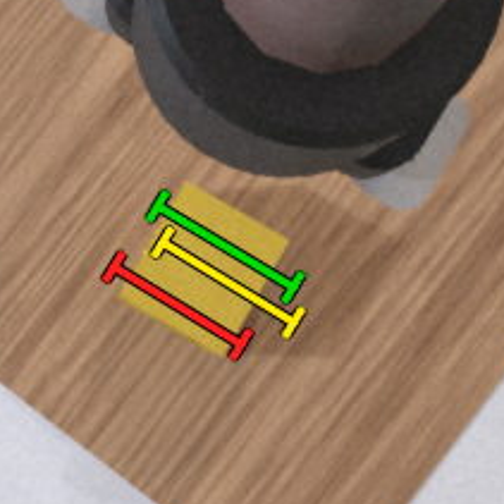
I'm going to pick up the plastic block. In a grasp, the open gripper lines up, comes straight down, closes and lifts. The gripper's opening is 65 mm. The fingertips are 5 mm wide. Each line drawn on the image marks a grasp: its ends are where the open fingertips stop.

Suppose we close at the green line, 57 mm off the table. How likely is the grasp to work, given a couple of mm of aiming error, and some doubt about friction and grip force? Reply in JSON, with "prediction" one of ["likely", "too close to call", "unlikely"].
{"prediction": "unlikely"}
